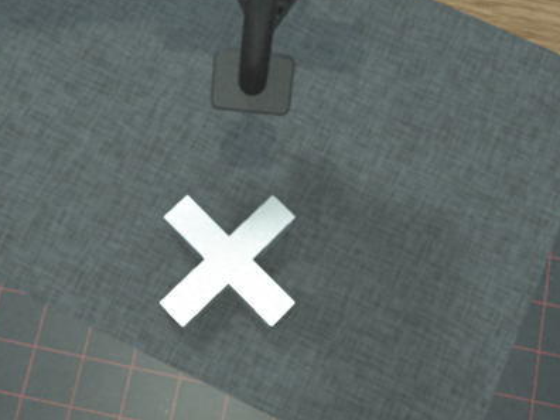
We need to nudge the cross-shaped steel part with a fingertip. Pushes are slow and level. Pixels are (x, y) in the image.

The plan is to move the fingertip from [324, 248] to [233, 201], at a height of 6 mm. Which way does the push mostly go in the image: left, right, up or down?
left

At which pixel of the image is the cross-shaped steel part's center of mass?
[228, 263]

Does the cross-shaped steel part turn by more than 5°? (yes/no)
yes
